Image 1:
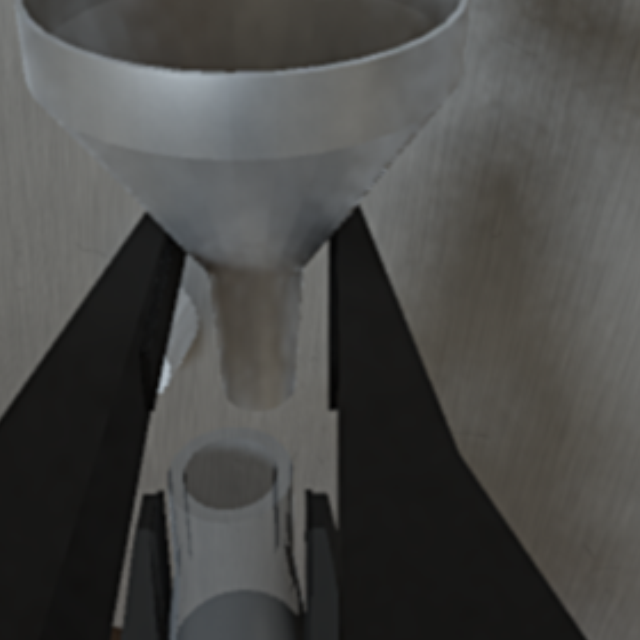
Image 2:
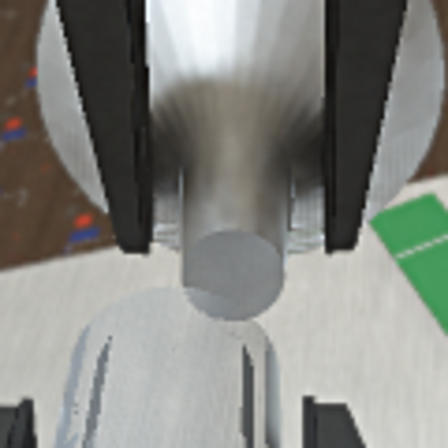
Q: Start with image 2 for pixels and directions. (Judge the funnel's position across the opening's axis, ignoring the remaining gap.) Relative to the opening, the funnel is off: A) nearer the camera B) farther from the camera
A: A
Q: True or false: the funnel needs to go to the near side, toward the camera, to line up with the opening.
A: False
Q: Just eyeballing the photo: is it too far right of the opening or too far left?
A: It's too far right.
